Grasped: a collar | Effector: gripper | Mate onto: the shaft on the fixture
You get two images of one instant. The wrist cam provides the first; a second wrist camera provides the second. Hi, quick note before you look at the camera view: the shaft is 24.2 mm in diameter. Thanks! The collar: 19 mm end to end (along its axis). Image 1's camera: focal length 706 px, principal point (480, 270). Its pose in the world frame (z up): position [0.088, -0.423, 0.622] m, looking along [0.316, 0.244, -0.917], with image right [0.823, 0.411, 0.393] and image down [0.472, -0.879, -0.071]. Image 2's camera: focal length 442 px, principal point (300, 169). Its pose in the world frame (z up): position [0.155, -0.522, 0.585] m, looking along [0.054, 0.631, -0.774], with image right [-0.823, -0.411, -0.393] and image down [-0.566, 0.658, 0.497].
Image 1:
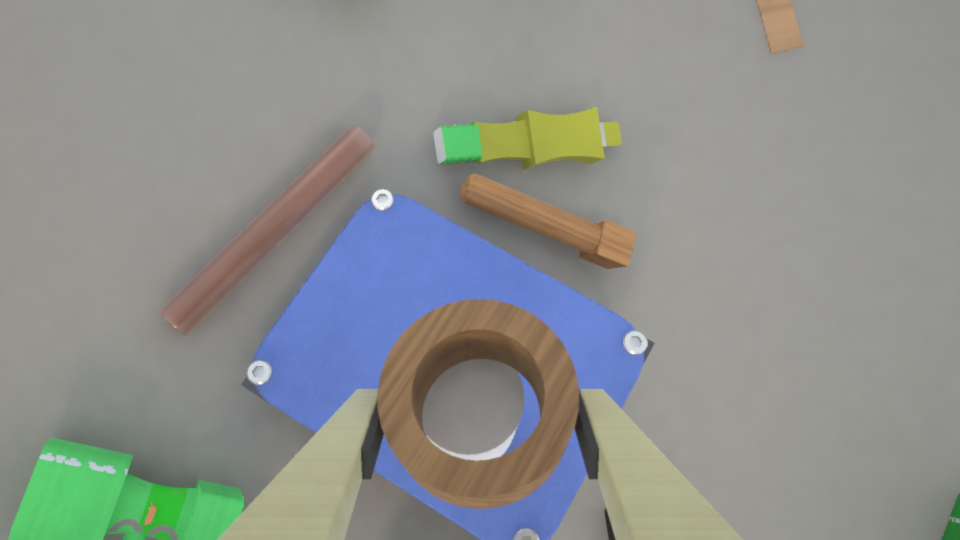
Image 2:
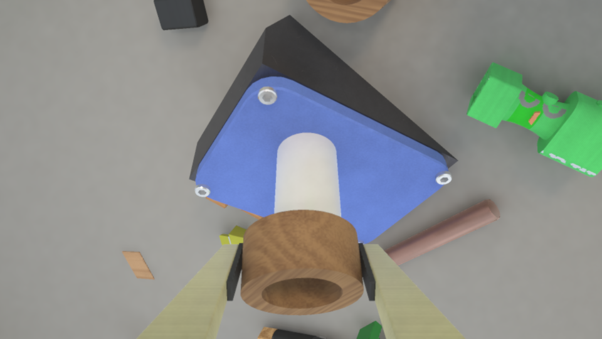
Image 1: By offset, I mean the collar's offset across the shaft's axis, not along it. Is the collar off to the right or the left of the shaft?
It's off to the right.

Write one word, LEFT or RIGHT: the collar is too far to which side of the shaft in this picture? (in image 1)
RIGHT

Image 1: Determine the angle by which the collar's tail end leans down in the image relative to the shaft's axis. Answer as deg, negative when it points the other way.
-5

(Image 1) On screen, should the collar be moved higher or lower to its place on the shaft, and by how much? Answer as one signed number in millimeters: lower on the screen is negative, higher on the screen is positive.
+4.1 mm

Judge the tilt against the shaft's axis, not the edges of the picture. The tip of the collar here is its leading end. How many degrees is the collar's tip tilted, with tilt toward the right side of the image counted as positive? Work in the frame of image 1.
2°

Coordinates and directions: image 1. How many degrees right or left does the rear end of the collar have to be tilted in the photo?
2° right.
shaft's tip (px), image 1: (469, 397)
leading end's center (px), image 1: (480, 415)
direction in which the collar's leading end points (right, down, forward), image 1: [0.03, 0.42, 0.91]
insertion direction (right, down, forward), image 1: [0.00, 0.33, 0.94]
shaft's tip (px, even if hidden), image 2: (307, 241)
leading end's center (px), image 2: (300, 239)
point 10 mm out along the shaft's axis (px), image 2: (308, 266)
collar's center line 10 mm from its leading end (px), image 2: (301, 267)
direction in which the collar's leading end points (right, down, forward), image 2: [-0.03, -0.80, 0.60]
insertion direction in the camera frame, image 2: [0.00, -0.74, 0.67]
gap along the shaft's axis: 1.9 mm
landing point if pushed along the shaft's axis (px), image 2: (300, 234)
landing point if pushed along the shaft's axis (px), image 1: (480, 416)

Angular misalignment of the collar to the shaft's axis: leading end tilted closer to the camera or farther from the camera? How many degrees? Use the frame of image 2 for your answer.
5° closer

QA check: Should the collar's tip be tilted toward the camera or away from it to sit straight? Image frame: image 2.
The tip should be tilted 5° away from the camera.
